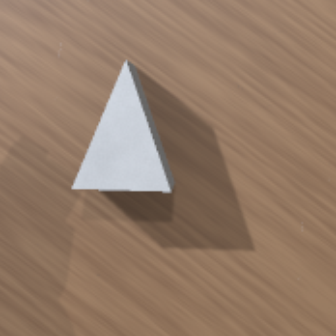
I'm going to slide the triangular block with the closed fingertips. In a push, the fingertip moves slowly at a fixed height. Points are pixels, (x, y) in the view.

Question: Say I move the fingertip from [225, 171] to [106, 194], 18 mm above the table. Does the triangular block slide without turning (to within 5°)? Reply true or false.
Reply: false

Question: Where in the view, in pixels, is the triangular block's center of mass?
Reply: [127, 144]
